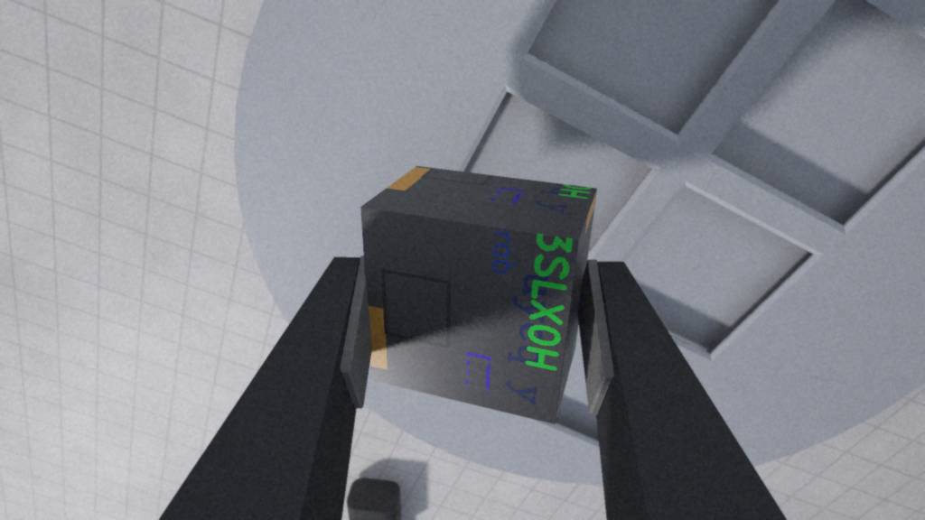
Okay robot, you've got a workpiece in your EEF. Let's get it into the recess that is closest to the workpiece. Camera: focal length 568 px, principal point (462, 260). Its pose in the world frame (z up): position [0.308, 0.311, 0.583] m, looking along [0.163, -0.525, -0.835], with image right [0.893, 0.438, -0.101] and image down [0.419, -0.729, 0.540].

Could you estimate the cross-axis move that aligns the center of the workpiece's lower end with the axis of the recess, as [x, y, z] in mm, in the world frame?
[7.8, 7.4, 0.0]
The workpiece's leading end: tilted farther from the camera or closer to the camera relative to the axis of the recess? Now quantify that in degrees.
Farther, 7°
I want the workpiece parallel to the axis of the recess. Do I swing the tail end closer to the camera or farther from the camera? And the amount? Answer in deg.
Farther, 7°
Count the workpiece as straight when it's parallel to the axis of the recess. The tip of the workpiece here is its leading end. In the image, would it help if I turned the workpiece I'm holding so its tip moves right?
No
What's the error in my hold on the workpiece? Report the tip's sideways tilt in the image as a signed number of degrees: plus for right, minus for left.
12°
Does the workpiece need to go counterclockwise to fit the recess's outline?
No
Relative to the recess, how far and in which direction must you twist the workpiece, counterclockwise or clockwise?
Twist it 26° clockwise.
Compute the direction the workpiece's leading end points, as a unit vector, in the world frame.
[0.24, 0.00, -0.97]
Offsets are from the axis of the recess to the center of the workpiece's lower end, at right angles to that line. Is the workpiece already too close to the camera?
No
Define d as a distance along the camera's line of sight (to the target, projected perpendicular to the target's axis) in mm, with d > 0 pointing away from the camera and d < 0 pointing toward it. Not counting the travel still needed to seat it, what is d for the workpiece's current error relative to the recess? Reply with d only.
2.9
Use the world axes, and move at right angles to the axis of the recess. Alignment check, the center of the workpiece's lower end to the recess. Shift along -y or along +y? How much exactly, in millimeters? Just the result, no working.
+y, 7.4 mm
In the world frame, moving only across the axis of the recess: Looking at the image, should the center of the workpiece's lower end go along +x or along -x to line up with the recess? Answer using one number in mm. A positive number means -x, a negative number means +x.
-7.8
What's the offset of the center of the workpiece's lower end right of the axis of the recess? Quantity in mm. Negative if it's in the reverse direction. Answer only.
-10.3
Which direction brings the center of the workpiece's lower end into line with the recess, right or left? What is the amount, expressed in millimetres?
Right, 10.3 mm
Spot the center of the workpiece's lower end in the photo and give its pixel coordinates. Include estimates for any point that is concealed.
(498, 259)
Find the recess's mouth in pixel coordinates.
(538, 198)
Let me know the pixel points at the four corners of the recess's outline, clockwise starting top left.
(506, 92), (653, 169), (564, 286), (434, 225)
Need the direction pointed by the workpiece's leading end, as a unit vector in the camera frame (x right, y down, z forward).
[0.31, -0.42, 0.85]
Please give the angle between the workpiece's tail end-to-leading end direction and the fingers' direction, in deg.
29°
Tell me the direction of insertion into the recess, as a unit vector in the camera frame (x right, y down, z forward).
[0.10, -0.54, 0.84]
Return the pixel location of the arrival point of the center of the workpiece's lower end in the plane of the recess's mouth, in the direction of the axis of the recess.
(503, 206)
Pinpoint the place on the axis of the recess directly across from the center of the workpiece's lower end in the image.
(539, 250)
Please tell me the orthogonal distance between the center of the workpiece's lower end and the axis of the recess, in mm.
10.7 mm
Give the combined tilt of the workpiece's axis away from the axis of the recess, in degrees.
14°
